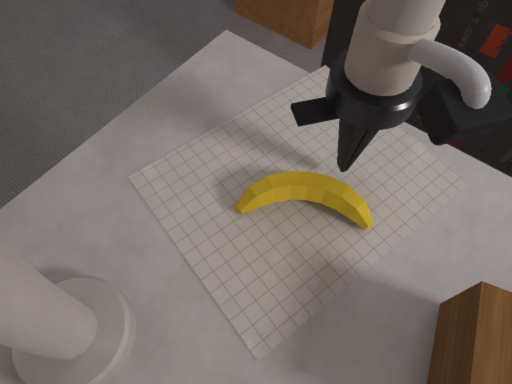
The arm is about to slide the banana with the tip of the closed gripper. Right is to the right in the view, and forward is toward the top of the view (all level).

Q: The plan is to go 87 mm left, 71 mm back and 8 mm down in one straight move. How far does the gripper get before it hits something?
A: About 12 mm
